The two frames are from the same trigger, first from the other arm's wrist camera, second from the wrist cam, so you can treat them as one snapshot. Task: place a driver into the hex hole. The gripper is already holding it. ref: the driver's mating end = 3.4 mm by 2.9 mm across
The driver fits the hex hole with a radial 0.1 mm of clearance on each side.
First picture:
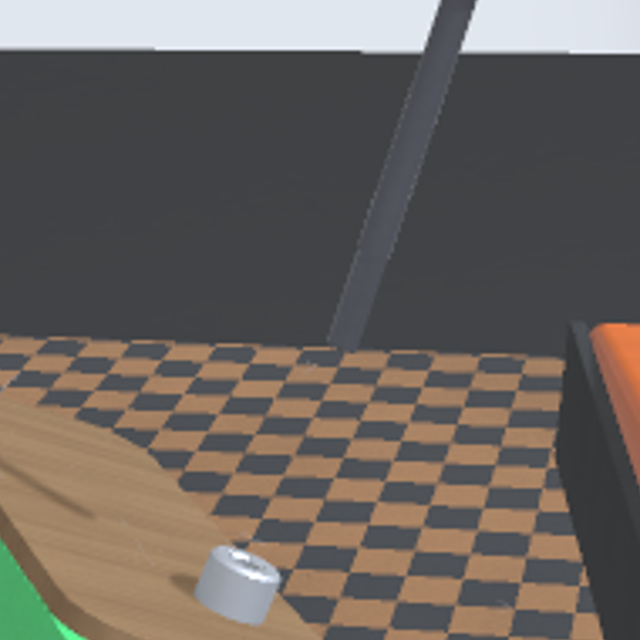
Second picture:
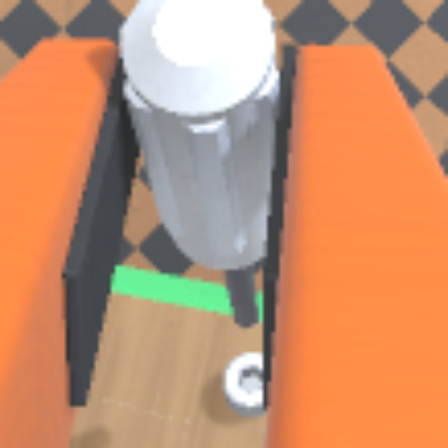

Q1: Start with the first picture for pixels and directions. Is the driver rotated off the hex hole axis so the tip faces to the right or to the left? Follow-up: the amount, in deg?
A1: Right, 4°
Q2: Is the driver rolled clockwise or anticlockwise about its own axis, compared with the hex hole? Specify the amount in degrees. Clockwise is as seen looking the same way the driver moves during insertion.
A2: Can't tell exactly from this view: somewhere between 22° clockwise and 17° anticlockwise. I'd look again from closer, or from another side.
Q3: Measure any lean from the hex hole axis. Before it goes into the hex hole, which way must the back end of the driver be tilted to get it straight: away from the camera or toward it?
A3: The back end must be tilted 2° away from the camera.
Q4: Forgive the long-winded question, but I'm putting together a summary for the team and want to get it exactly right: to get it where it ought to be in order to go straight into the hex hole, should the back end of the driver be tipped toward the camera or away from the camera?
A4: Away
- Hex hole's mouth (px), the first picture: (247, 561)
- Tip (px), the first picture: (340, 348)
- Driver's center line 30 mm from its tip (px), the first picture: (438, 60)
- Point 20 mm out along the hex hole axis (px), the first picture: (323, 379)
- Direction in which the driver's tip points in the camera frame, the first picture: [-0.31, 0.94, 0.14]
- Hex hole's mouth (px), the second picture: (251, 378)
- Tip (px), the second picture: (246, 316)
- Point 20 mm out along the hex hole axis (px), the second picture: (246, 329)
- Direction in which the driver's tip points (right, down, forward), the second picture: [-0.02, 0.44, 0.90]
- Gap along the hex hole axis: 23.5 mm
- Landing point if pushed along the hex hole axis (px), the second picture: (252, 375)
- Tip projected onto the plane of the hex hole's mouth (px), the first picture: (251, 562)
